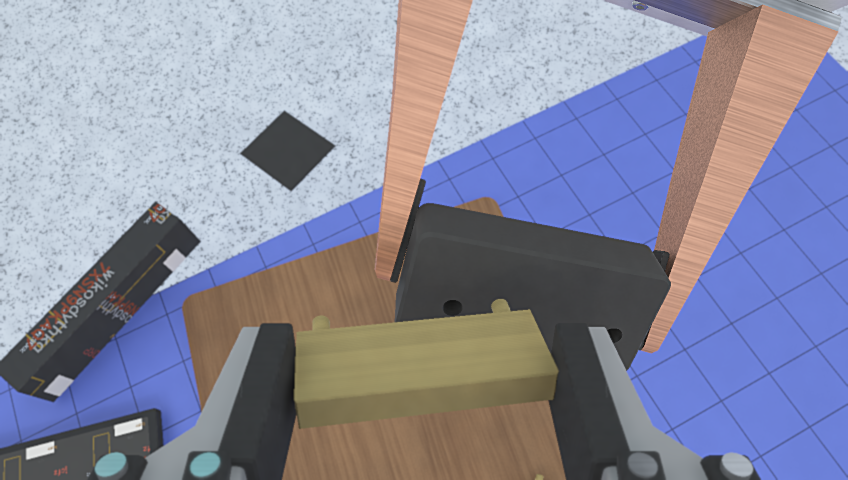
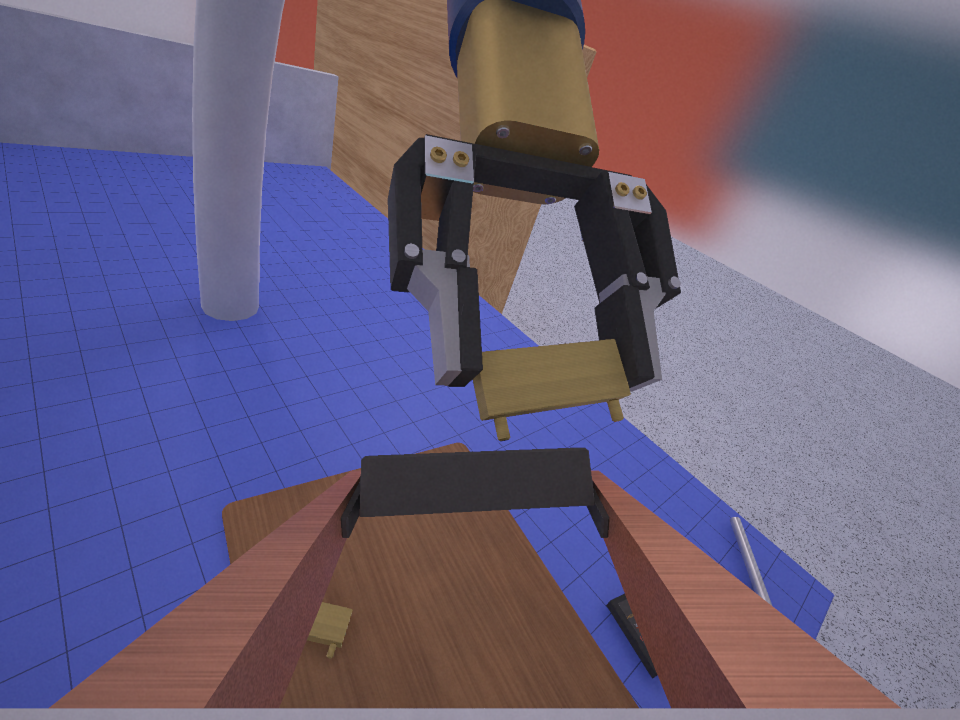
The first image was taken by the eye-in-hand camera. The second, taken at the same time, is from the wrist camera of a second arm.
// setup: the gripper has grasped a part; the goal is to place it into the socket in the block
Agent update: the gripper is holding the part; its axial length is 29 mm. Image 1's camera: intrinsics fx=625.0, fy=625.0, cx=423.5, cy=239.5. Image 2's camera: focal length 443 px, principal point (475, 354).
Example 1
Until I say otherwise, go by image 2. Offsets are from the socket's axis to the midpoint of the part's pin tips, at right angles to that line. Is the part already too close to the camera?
No
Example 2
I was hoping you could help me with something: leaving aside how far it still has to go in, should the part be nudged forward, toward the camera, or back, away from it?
forward
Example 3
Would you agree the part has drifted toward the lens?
No
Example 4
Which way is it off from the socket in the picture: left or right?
Right
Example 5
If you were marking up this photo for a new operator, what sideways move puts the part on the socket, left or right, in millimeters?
Left, 32.5 mm
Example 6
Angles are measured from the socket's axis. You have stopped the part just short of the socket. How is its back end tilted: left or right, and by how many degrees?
Left, 8°
